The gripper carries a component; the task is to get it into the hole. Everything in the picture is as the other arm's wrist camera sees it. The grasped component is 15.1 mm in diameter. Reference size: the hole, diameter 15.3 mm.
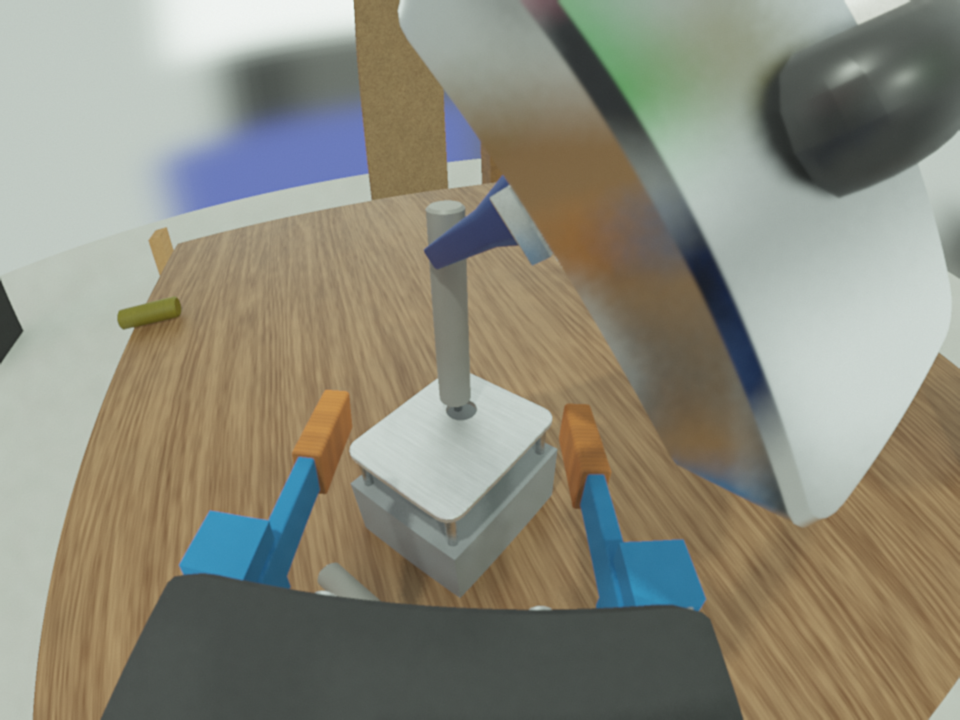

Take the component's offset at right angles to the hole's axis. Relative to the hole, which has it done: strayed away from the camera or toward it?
away
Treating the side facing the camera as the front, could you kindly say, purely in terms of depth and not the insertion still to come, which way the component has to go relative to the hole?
Toward the front
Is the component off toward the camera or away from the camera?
away from the camera
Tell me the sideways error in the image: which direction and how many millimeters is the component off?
Left, 2.6 mm
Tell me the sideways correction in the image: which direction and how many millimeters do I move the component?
Right, 2.6 mm
